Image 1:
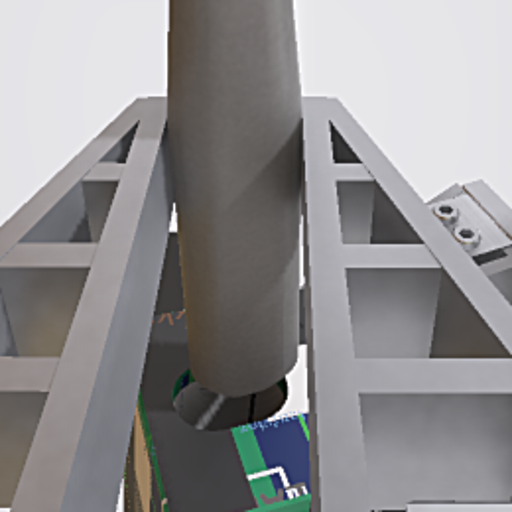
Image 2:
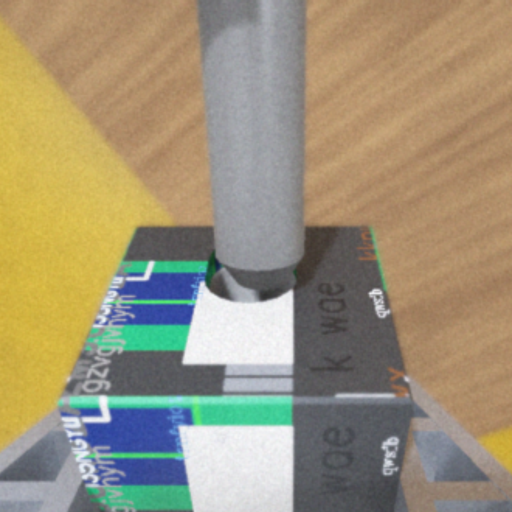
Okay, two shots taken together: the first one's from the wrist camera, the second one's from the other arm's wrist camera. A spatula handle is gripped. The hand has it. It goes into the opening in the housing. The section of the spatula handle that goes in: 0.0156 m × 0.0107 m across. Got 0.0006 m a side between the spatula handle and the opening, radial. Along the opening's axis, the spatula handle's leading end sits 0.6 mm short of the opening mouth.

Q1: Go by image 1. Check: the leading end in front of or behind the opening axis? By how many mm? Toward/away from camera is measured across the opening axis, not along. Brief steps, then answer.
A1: Image 1: leading end at (245, 375), opening at (231, 390)
Image 2: leading end at (262, 273), opening at (251, 268)
Let g be the gap along the axis, d the offset away from image 1's camera, and s the offset to the right in image 1
s ≈ 1.8 mm
In image 1 it looks 2.2 mm out along the axis: 0.64 g + 0.77 d - 0.01 s = 2.2
In image 2 it looks -0.8 mm out along the axis: 0.87 g - 0.22 d - 0.45 s = -0.8
Solving: g = 0.6 mm, d = 2.4 mm
Final answer: Behind, 2.4 mm
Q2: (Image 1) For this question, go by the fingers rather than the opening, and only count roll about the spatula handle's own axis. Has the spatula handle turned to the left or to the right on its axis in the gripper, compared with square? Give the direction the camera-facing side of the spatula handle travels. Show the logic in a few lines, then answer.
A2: Across its leading end, its midline runs from (213, 384) to (275, 367)
Square in the fingers, that would run from (212, 375) to (277, 375)
So it's rolled about 19° to the right
Final answer: Right
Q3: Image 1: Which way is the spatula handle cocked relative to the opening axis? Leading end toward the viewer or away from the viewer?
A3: Away
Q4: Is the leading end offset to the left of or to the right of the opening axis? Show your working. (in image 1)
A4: Leading end at (245, 375), opening at (231, 390)
Gap along the axis ≈ 0.6 mm
Pushed straight in, it lands at (244, 378)
Its miss has a component of 12.6 px to the right
Scale that way ≈ 6.94 px/mm
Offset = 12.6 / 6.94 = 1.8 mm
Final answer: Right
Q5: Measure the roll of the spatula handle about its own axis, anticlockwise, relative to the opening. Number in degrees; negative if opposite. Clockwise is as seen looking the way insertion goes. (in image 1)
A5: -1
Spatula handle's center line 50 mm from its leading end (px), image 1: (233, 72)
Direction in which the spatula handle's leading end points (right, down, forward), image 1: [0.00, 0.86, 0.51]
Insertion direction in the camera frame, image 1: [-0.09, 0.88, 0.48]
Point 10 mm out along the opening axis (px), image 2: (248, 194)
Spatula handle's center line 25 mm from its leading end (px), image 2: (255, 50)
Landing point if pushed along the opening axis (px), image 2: (262, 278)
